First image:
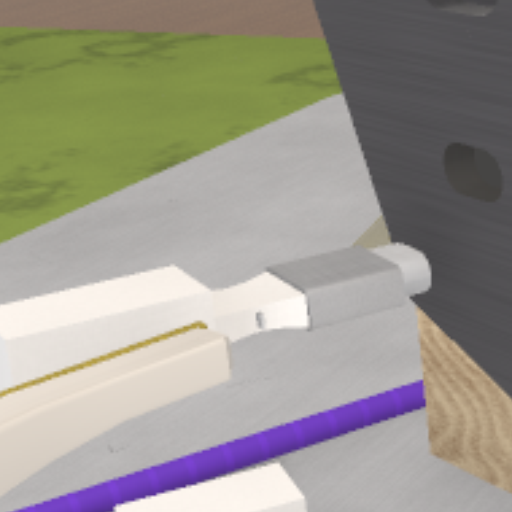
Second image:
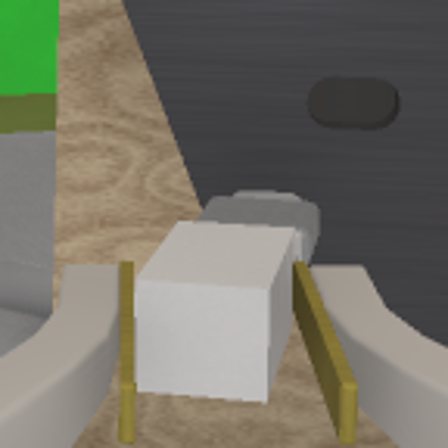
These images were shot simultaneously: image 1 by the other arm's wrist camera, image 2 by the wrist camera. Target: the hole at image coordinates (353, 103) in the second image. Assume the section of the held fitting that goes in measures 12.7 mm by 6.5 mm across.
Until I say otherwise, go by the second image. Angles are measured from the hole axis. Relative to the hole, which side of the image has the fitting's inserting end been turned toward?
Right

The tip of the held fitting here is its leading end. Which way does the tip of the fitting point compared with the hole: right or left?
Right

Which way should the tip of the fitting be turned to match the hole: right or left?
Left

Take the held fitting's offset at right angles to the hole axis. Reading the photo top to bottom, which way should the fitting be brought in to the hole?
Toward the top

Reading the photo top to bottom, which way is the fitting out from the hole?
Toward the bottom

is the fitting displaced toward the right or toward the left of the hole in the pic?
toward the left
